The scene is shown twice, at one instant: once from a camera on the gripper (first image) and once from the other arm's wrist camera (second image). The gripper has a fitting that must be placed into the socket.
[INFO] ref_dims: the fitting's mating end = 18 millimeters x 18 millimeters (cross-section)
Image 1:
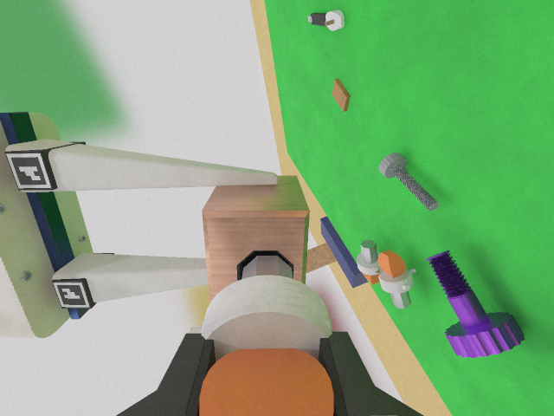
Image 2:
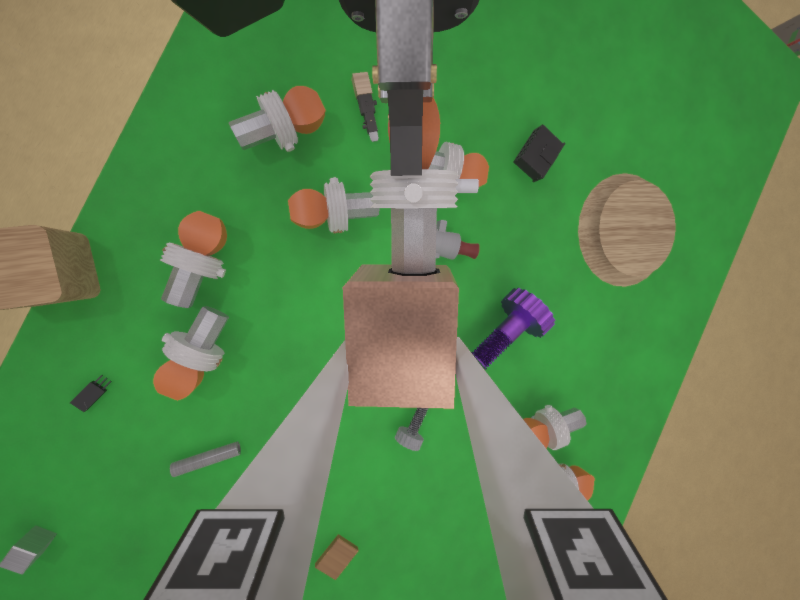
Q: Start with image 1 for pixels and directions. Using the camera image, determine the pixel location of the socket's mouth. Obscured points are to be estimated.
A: (265, 275)
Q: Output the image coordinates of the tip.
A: (267, 275)
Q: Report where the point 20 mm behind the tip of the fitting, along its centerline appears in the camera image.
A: (267, 311)
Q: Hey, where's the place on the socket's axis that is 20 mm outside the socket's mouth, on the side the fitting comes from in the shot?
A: (264, 311)
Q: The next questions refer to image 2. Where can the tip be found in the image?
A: (413, 269)
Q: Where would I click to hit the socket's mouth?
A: (414, 270)
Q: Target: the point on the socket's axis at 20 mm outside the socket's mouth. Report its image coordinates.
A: (414, 222)
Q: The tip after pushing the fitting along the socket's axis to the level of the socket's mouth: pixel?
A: (413, 270)
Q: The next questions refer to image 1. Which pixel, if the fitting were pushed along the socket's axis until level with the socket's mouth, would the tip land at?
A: (267, 274)
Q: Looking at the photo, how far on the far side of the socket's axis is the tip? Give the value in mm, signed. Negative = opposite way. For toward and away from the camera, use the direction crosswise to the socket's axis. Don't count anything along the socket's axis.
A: -0.2
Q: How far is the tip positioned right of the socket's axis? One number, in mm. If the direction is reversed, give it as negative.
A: 0.8
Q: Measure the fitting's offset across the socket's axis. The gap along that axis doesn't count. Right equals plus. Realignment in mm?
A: -0.8 mm
